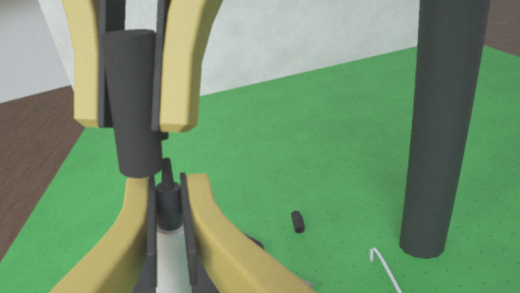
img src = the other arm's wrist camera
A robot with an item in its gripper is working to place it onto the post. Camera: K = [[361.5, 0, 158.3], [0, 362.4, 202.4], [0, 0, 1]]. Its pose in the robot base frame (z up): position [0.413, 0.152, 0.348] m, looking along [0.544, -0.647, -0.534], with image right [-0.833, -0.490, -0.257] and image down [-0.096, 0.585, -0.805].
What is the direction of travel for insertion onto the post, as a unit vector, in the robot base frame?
[0.15, 0.12, -0.98]
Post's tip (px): (166, 159)
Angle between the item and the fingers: 20°

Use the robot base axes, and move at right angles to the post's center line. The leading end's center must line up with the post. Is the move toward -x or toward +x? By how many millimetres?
-x, 2.9 mm
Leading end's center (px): (141, 168)

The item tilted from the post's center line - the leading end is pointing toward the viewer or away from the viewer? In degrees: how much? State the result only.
0°
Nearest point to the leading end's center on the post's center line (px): (166, 157)

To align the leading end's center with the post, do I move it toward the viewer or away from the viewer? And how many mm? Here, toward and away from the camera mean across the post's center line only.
Away, 6.3 mm

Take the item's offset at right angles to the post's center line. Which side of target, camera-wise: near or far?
Near.

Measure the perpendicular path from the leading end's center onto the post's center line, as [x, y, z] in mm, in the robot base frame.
[-2.9, -9.5, -1.6]
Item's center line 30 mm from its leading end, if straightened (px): (130, 60)

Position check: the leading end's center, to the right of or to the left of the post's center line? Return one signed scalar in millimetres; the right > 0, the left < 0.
-7.7
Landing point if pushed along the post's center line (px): (141, 170)

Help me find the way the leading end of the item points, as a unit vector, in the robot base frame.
[0.15, 0.12, -0.98]
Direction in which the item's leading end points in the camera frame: [0.06, 0.85, 0.53]
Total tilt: 0°
